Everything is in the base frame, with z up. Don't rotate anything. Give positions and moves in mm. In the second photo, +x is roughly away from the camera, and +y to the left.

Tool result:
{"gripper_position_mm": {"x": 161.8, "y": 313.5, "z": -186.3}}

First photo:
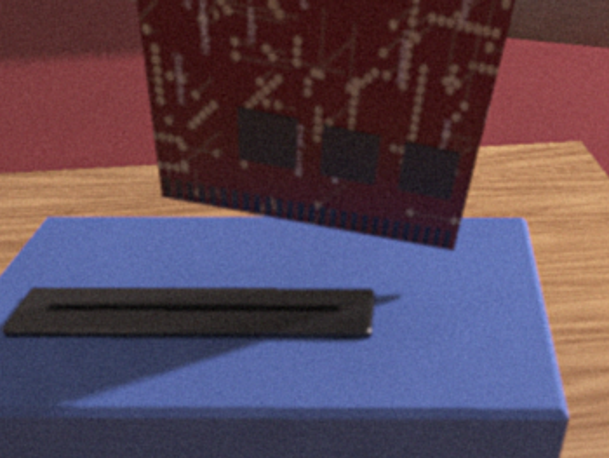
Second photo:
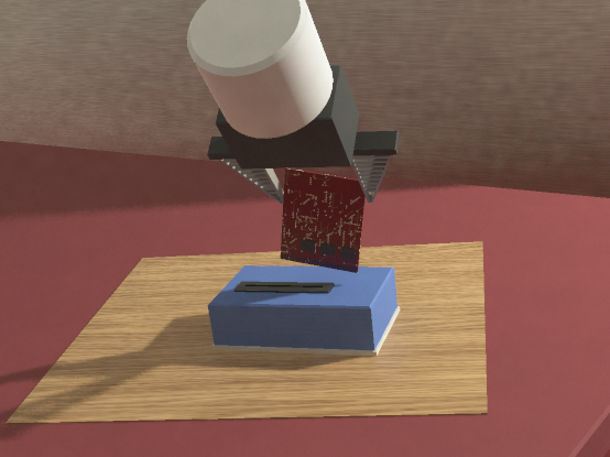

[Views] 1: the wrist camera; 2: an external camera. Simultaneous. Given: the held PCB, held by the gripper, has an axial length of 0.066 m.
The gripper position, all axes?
{"x": 161.8, "y": 313.5, "z": -186.3}
